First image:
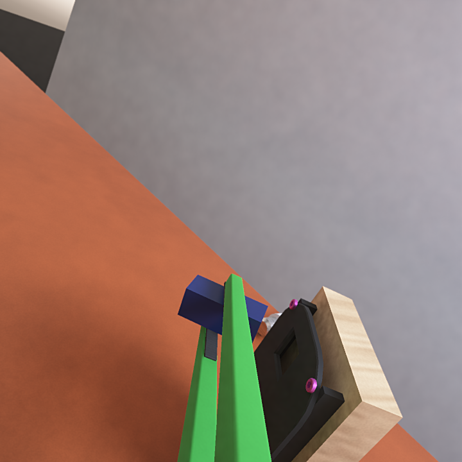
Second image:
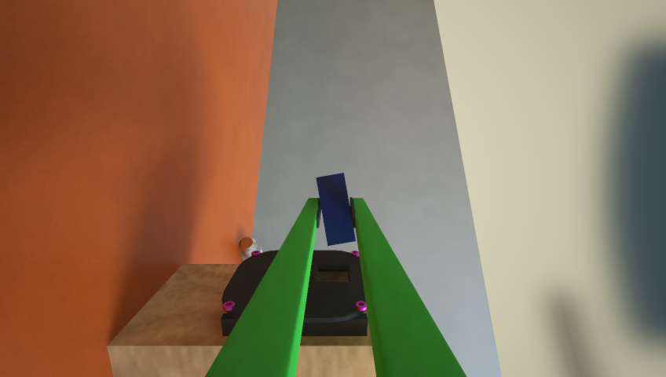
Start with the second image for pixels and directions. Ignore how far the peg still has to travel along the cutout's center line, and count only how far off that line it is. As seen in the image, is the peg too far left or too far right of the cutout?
Too far right
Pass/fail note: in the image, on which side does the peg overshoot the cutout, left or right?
Right
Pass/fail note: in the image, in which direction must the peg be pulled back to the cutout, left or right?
Left
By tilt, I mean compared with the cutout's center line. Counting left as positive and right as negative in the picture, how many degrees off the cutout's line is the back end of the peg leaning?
10°
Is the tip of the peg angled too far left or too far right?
Too far right
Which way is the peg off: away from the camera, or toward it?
away
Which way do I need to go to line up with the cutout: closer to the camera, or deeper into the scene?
Closer to the camera.
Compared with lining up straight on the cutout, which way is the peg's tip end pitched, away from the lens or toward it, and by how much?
Toward the lens, 18°
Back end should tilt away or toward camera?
toward
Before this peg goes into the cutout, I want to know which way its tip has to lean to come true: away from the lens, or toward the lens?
Away from the lens
